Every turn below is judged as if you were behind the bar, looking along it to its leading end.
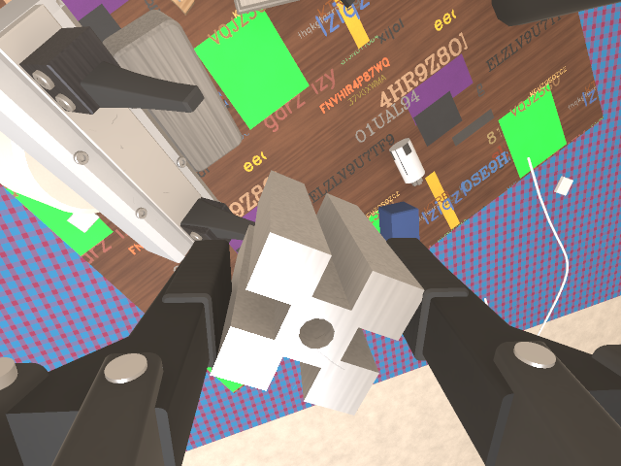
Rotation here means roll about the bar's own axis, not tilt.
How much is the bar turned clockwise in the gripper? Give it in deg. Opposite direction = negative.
23
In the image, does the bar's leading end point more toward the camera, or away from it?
Away
